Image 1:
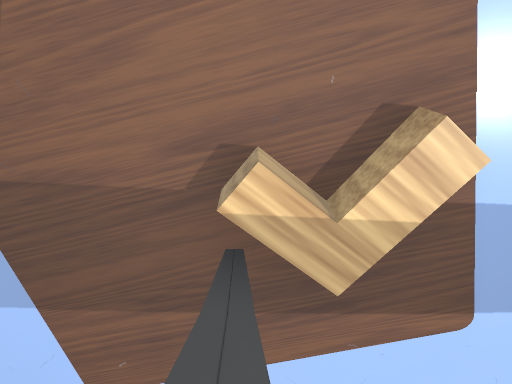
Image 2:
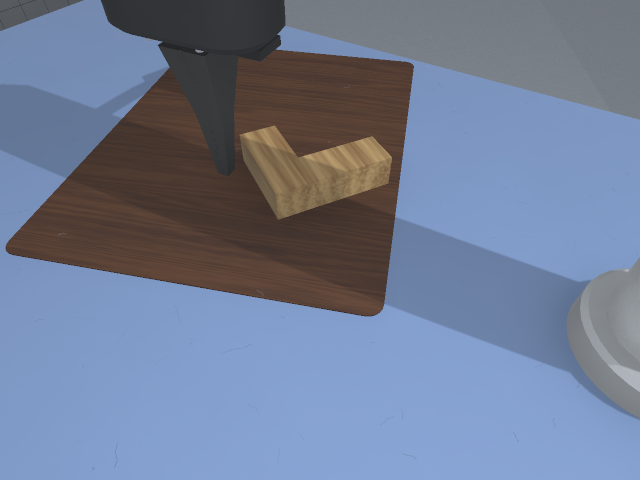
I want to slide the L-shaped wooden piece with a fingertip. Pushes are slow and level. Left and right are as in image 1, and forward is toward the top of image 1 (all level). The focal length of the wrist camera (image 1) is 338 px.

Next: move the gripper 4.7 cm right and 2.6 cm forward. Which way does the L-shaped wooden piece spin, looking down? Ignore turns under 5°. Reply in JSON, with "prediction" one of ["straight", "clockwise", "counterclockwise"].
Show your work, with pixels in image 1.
The push goes from (234, 255) to (330, 210).
In image 1, it goes mostly right.
The center of mass is at (343, 204).
The push's line passes through the center of mass.
Pushing right, through the center of mass, slides it with almost no turn.
Answer: {"prediction": "straight"}
